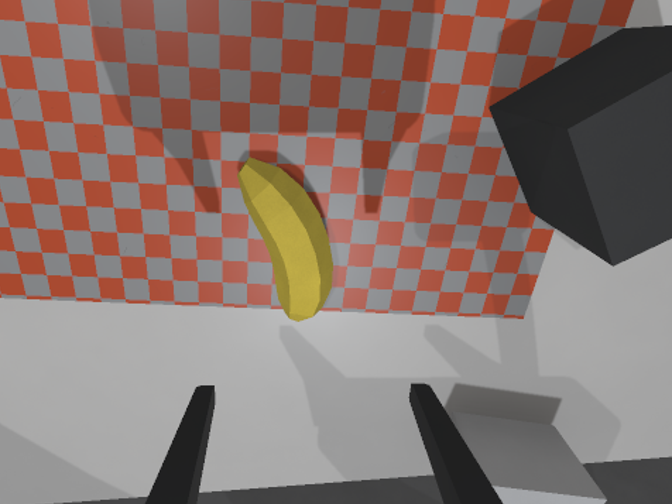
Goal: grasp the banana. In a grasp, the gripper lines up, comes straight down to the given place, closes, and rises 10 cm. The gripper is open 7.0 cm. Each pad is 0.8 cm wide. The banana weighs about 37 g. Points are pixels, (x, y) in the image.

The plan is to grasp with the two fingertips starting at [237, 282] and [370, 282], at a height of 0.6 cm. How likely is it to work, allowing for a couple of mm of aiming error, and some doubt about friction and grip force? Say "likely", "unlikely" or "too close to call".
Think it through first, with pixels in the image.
Way in: clear.
The fingers overlap it by 1.9 cm from their tips.
Width at the pads: 2.8 cm
Once gripped, the pads press on it head-on.
Weight: about 37 g
Center of mass: [292, 247], 2.3 cm horizontally from the middle of where it's gripped
The pads can hold that.
Answer: likely
